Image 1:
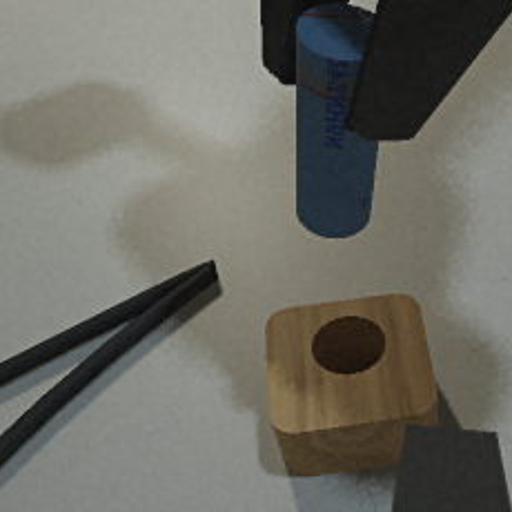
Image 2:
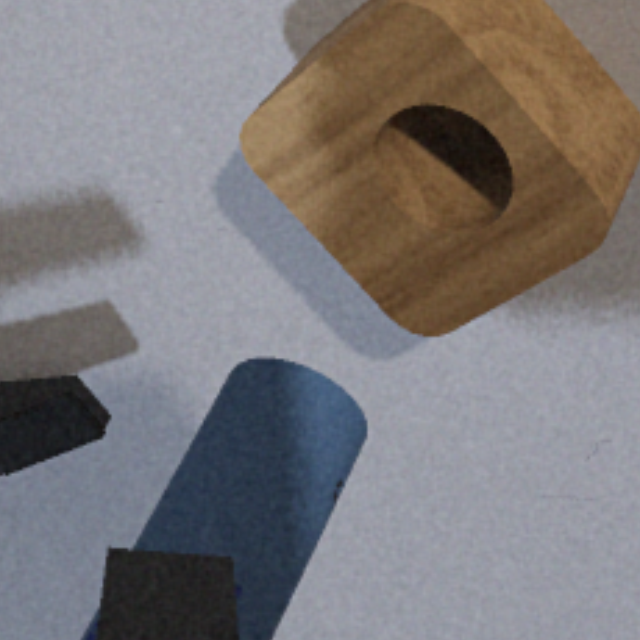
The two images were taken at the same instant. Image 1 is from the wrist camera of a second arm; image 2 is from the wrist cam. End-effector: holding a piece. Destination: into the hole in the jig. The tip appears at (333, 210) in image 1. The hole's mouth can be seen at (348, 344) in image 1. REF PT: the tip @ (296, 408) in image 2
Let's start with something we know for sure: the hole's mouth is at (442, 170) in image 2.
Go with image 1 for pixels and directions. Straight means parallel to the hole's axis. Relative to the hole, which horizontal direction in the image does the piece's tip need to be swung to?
Right
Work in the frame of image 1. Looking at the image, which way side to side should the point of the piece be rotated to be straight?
Right
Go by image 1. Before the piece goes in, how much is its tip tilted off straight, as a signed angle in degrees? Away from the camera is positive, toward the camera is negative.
+5°
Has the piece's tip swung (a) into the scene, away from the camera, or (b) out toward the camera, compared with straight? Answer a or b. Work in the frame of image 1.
a
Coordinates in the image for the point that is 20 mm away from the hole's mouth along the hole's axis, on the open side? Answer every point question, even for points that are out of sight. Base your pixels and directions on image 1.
(339, 285)
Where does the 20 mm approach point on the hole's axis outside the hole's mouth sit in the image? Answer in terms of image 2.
(374, 271)
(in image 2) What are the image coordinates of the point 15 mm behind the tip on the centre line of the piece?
(230, 538)
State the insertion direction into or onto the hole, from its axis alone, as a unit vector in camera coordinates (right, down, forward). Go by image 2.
[0.49, -0.52, 0.70]
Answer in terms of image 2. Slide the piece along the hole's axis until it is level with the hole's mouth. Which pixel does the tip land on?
(449, 177)
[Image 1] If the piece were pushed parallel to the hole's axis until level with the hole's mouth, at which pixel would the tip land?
(354, 343)
